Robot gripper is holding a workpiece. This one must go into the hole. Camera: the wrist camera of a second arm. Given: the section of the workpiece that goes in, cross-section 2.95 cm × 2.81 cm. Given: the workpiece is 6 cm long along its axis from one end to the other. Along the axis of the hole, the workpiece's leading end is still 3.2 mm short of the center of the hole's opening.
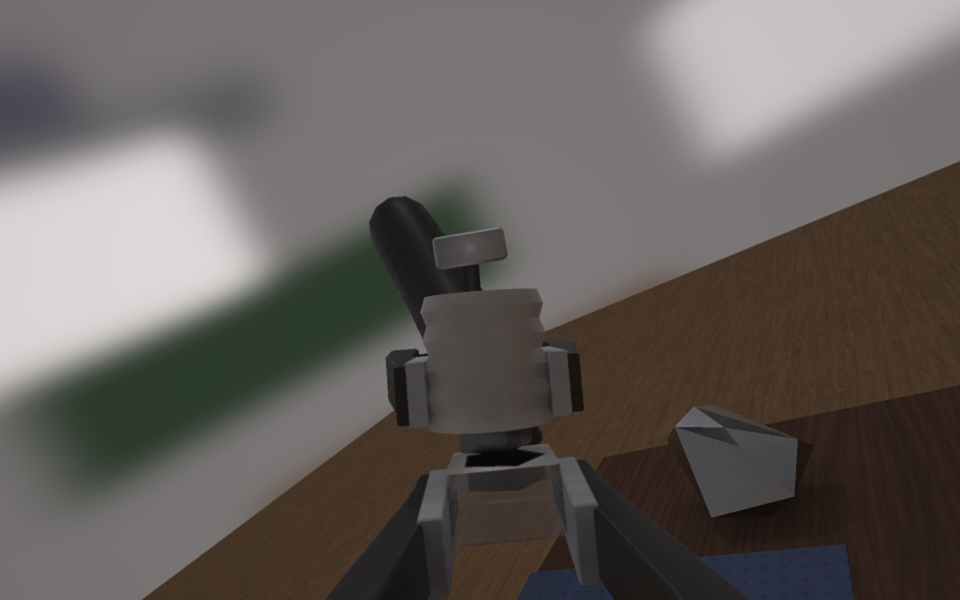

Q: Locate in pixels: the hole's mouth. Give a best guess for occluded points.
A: (501, 457)

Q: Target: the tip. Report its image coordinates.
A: (492, 445)

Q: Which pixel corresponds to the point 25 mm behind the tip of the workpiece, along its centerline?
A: (487, 381)

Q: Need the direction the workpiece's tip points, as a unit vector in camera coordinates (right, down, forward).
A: [0.08, 1.00, -0.05]

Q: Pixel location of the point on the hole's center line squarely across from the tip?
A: (500, 449)

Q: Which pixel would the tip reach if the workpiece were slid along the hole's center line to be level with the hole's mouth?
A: (493, 453)

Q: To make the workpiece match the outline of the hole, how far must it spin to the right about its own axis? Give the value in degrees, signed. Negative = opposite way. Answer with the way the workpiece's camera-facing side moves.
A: -2

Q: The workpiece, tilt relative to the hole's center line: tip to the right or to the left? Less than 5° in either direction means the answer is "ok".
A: ok

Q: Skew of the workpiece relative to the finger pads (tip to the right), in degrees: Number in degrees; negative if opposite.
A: 0

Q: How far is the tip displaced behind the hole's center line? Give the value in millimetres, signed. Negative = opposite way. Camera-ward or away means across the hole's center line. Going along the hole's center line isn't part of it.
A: 8.7

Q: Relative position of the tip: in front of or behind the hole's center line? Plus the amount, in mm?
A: 8.7 mm behind

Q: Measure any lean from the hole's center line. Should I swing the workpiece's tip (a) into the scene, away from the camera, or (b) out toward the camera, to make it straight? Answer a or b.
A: b

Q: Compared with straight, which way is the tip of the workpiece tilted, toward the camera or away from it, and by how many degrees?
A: Away from the camera, 2°
